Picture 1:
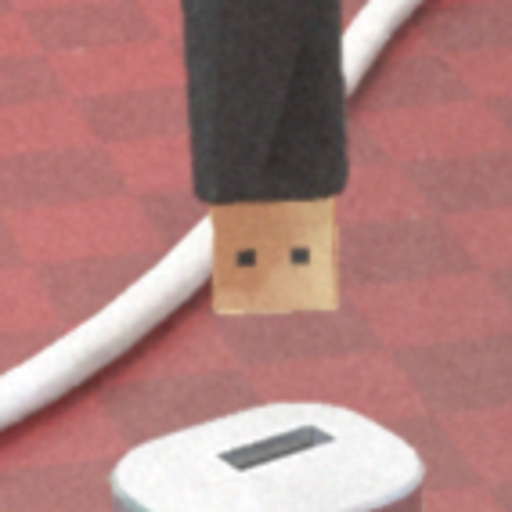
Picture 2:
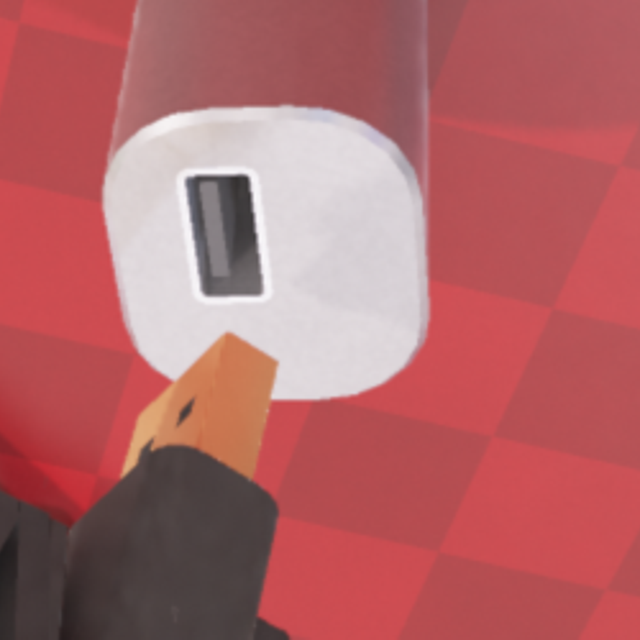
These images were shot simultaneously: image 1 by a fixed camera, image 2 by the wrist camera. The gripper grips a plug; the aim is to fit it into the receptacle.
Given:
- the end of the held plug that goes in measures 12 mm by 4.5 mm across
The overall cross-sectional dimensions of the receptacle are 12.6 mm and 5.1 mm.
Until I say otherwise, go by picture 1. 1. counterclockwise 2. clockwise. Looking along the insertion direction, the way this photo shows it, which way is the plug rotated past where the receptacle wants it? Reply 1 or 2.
2
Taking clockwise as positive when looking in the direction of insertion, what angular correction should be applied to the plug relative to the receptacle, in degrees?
-39°
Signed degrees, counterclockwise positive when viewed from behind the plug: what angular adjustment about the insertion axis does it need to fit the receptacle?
+39
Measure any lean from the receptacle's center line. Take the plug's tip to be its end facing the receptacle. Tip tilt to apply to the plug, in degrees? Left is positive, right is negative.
+3°
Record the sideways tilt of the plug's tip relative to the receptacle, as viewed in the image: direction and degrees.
Right, 3°
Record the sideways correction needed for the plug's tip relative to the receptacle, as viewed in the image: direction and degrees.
Left, 3°
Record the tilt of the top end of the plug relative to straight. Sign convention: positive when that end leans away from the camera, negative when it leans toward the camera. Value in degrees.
5°
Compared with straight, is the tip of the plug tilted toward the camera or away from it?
The tip is tilted 5° toward the camera.
